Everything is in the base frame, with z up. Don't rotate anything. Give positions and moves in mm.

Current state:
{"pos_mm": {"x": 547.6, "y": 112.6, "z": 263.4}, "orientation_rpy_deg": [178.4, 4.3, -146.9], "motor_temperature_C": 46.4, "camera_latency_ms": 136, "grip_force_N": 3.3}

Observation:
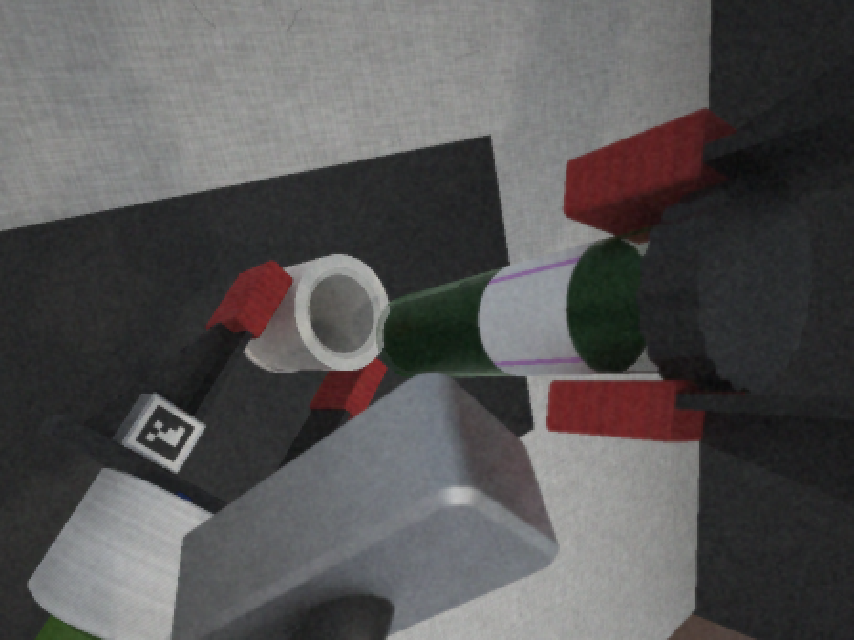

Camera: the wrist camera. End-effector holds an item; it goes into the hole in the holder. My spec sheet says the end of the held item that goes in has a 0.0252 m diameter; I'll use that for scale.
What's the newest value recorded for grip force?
3.3 N
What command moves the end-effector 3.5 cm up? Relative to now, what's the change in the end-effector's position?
{"x": 0.0, "y": 0.0, "z": 35.0}
